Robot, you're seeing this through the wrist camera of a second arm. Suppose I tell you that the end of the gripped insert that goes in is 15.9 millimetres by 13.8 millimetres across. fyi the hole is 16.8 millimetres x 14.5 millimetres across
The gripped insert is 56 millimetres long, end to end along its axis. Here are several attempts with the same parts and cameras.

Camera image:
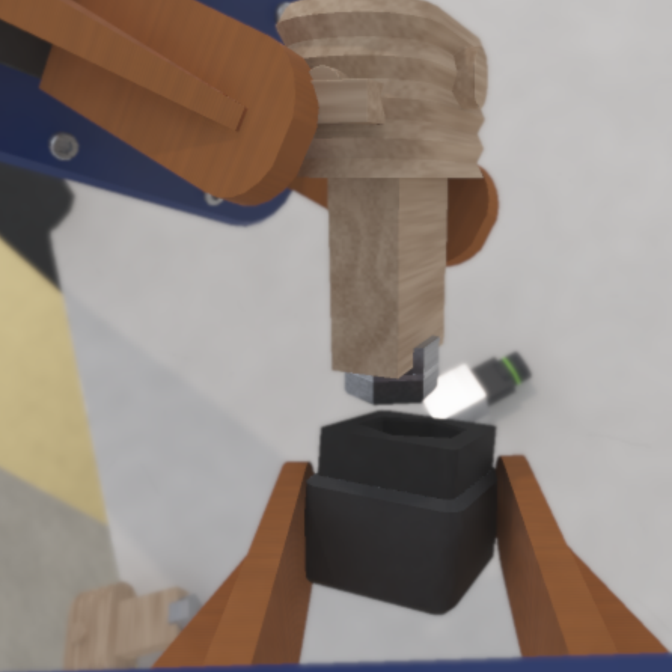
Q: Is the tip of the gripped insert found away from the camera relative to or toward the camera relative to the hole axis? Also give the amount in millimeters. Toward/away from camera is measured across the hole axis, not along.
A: 3 mm away
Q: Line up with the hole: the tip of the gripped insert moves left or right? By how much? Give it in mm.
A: 4 mm right
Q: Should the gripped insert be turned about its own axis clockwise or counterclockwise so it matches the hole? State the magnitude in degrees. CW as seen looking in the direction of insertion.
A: 2° clockwise
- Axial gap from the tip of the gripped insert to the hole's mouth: 5 mm

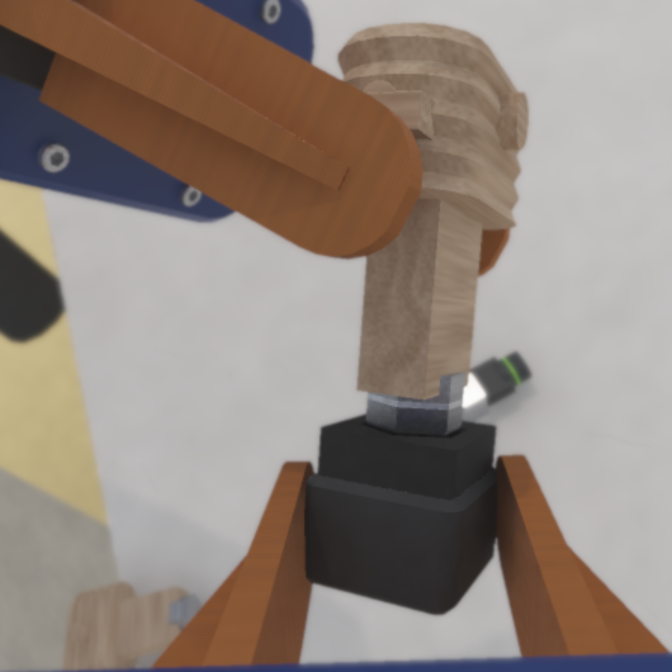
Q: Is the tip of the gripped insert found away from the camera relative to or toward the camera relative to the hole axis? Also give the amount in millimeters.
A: 0 mm
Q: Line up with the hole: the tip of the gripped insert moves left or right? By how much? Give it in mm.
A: 0 mm
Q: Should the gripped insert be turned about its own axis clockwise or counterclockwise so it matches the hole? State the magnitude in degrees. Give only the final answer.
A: 0°
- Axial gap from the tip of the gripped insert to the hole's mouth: 0 mm

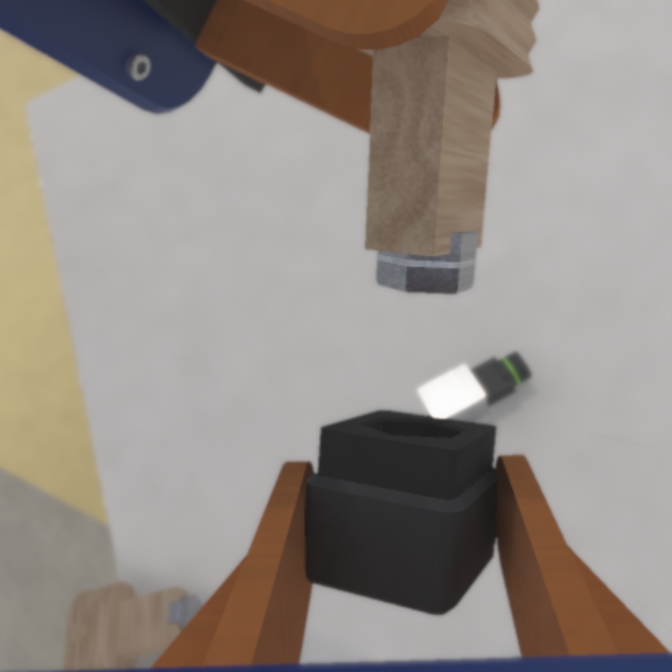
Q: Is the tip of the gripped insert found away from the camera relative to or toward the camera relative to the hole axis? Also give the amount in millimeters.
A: 0 mm
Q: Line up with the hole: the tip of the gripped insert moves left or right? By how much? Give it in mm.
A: 0 mm
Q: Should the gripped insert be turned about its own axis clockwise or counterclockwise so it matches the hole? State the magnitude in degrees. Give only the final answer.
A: 1° counterclockwise
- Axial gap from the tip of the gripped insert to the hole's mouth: 23 mm

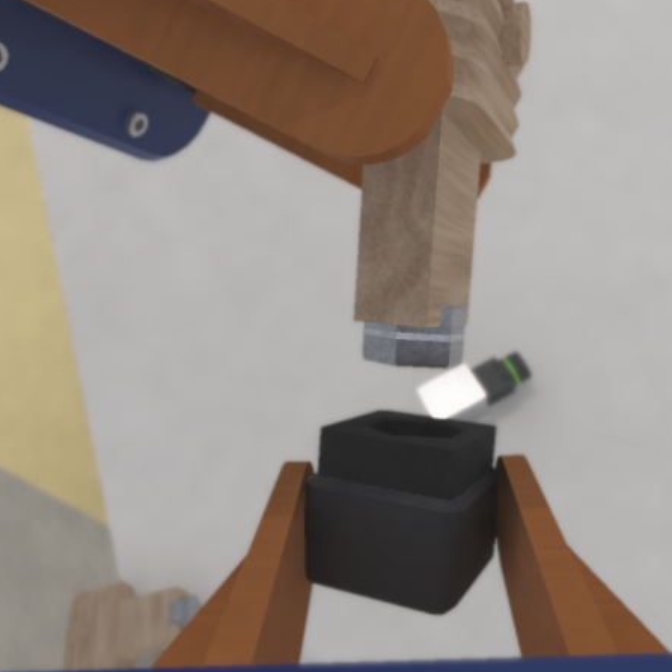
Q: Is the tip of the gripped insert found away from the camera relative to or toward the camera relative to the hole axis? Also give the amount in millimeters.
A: 5 mm toward
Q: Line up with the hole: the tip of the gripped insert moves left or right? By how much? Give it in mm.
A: 1 mm right
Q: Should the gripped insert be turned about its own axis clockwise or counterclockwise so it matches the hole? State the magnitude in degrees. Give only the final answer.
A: 2° clockwise
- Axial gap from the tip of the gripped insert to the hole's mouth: 11 mm

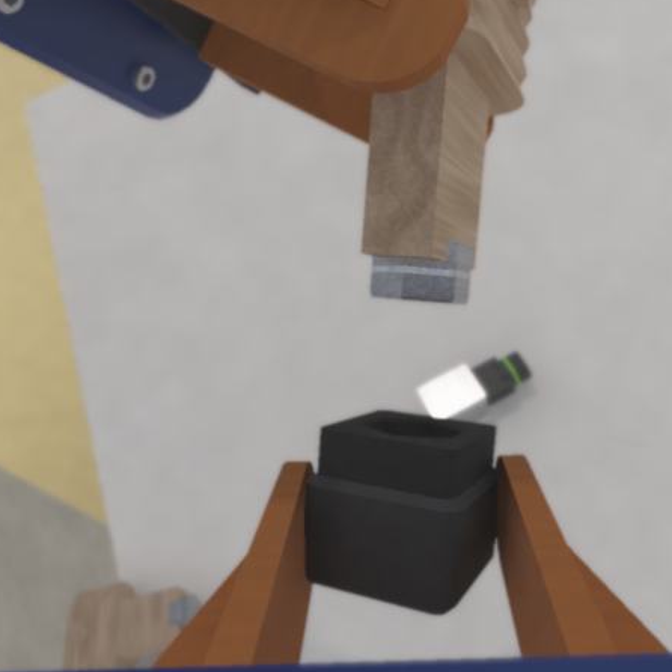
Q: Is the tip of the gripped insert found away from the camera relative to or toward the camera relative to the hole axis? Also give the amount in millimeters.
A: 2 mm toward
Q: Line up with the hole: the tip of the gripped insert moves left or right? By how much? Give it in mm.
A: 1 mm right
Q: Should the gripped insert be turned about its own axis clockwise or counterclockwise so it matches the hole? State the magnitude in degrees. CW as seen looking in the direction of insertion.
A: 0°
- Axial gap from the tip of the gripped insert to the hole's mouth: 20 mm

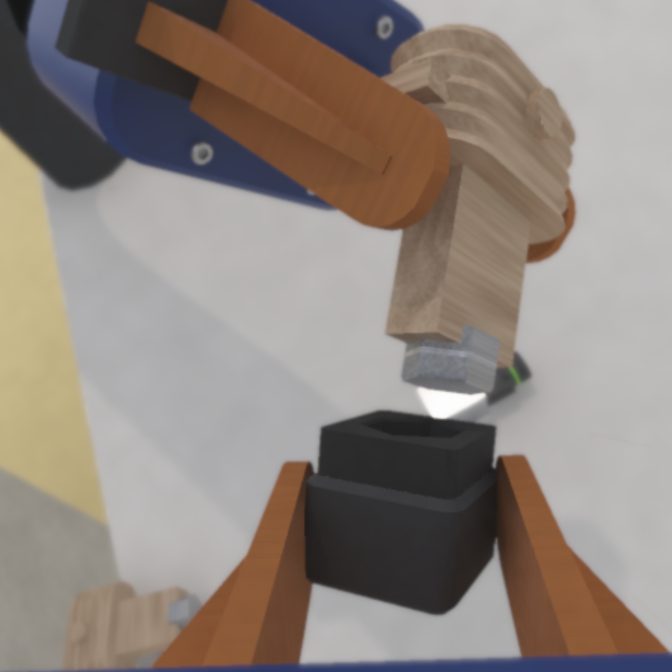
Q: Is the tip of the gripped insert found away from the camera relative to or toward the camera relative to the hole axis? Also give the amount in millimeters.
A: 5 mm away
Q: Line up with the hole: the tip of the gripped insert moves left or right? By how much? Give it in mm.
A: 5 mm left
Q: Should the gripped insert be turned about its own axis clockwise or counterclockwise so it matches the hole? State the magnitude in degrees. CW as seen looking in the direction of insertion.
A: 20° counterclockwise
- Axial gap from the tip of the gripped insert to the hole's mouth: 6 mm

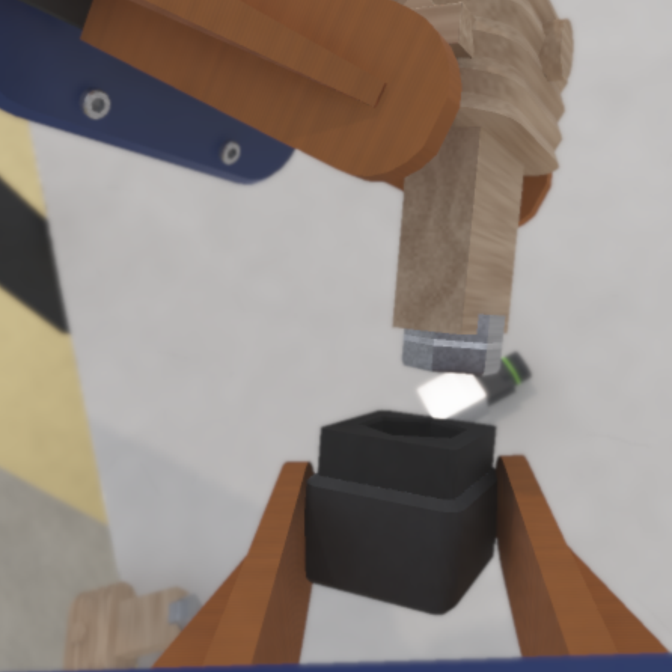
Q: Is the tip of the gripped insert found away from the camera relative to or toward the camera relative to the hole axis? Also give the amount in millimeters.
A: 2 mm toward
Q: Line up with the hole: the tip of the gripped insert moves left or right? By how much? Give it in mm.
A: 5 mm left
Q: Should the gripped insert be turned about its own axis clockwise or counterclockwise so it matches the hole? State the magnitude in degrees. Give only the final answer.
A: 3° counterclockwise
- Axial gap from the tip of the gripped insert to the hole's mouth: 10 mm

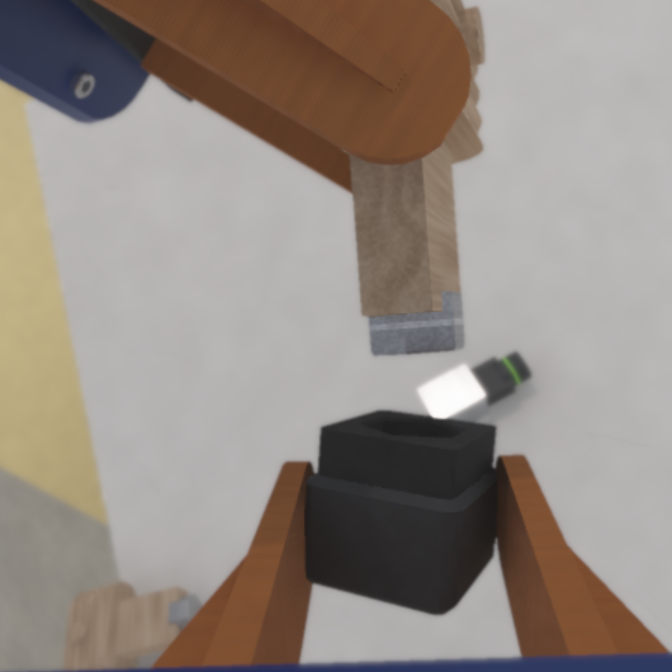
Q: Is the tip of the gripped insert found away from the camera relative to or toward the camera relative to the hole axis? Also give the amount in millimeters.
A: 0 mm
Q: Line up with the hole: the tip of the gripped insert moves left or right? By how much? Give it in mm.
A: 0 mm
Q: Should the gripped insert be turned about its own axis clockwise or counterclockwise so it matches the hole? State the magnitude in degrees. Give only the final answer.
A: 6° clockwise
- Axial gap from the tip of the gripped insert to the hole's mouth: 12 mm
